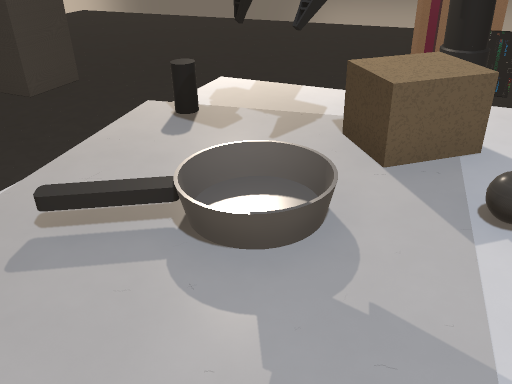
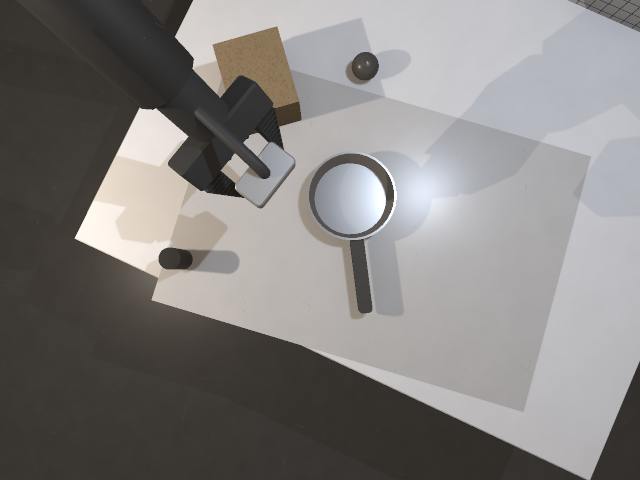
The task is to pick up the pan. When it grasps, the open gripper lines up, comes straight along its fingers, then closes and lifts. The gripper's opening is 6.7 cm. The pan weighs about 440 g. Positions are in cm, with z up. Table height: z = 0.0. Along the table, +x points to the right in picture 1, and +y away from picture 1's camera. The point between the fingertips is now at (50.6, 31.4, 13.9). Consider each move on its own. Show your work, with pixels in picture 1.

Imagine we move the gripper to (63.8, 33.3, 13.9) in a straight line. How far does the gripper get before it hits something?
Path of the gripper's tip: (266, 24) to (394, 18)
Height above the table: 13.9 cm to 13.9 cm
Nothing is in the way.
Answer: All the way

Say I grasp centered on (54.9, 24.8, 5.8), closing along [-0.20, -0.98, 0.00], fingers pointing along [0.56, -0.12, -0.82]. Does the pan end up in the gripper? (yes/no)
Open fingertips: (309, 137) and (316, 112)
Their height above the table: 5.8 cm
Way in: clear.
Between the pads: nothing. They close 2.1 cm short of it.
Answer: no
